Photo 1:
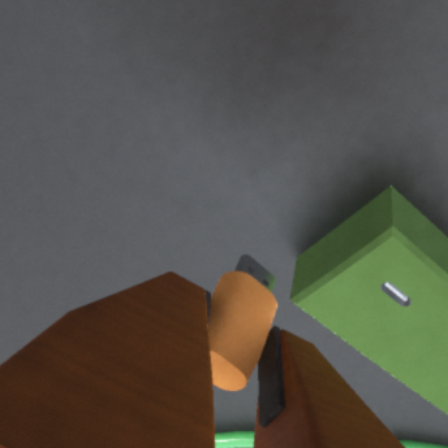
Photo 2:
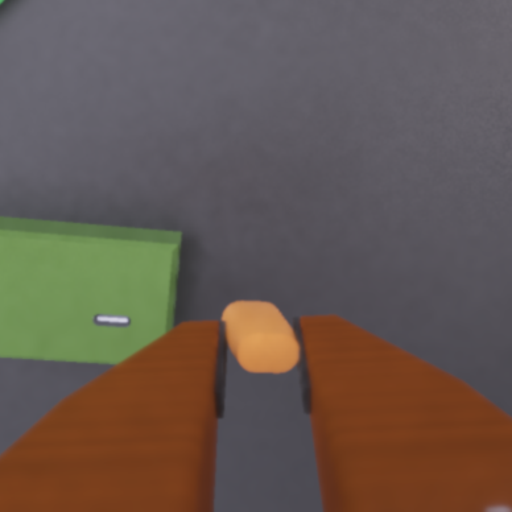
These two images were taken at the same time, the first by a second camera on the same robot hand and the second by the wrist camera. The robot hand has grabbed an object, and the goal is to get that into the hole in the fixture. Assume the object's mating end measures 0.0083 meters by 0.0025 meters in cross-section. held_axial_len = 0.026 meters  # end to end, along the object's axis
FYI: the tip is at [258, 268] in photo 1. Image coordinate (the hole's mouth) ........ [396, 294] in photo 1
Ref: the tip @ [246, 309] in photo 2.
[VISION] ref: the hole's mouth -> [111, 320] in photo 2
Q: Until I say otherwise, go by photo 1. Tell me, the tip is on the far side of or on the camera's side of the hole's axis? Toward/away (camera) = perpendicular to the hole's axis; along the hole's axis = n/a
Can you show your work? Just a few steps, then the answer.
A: Photo 1: tip at [258, 268], hole at [396, 294]
Photo 2: tip at [246, 309], hole at [111, 320]
Let g be the gap along the axis, d the offset away from photo 1's camera, and s the offset to the right in photo 1
s ≈ -27.4 mm
In photo 1 it looks -5.7 mm out along the axis: 0.67 g + 0.73 d + 0.11 s = -5.7
In photo 2 it looks 24.0 mm across the axis (right is positive): -0.89 d - 0.45 s = 24.0
Solving: g = 10.3 mm, d = -13.1 mm
Final answer: Camera's side
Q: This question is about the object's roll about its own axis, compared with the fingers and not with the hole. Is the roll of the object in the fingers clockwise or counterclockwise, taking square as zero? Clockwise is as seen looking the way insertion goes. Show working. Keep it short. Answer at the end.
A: Across its tip, its midline runs from [242, 254] to [274, 281]
Square in the fingers, that would run from [240, 256] to [276, 280]
So it's rolled about 7° clockwise
Final answer: Clockwise
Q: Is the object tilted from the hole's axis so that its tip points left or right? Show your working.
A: Tip at [258, 268]
20 mm back along its center line: [228, 343]
If it were straight, that would be at [240, 345]
The difference has a component of 12.2 px left
At about 6.13 px/mm, that's 12.2 / 6.13 = 2.0 mm
Its back end leans asin(2.0 / 20) = 6° that way, so its tip points right
Final answer: Right
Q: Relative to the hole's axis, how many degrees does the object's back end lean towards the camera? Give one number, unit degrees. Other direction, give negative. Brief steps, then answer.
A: Tip at [258, 268]
20 mm back along its center line: [228, 343]
If it were straight, that would be at [240, 345]
The difference has a component of 0.3 px towards the camera
At about 4.11 px/mm, that's 0.3 / 4.11 = 0.1 mm
Its back end leans asin(0.1 / 20) = 0° that way
Final answer: 0
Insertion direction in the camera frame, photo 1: [0.15, -0.43, 0.89]
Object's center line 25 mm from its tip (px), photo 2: [267, 350]
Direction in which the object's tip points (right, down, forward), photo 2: [-0.17, -0.07, 0.98]
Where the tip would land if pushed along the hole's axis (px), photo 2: [243, 294]
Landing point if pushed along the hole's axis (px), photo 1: [266, 235]
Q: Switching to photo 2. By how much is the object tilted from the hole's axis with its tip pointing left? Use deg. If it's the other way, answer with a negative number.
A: 4
